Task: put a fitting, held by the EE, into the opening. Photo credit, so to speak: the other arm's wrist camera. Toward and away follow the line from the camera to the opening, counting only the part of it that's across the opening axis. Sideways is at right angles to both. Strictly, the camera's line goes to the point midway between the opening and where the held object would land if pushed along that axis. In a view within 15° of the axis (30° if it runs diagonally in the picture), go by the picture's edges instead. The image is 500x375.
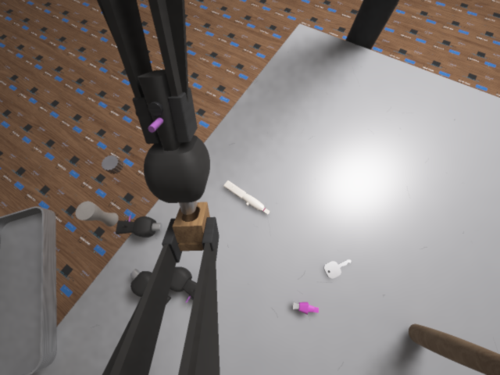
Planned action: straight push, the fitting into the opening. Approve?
Yes. It's lined up and straight, so slide it straight in.
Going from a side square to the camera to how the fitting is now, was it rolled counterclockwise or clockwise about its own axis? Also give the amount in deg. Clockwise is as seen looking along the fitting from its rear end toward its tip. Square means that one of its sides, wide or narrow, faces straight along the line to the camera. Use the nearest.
20.1° clockwise
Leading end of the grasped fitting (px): (189, 207)
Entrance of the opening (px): (190, 213)
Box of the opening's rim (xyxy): [181, 205, 199, 221]
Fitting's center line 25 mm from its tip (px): (181, 173)
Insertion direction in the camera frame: [0.03, 0.82, 0.57]
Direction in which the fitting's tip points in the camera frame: [0.03, 0.82, 0.57]
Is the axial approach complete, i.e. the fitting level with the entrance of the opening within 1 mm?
No
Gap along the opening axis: 4.5 mm
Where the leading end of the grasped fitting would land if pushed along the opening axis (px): (190, 213)
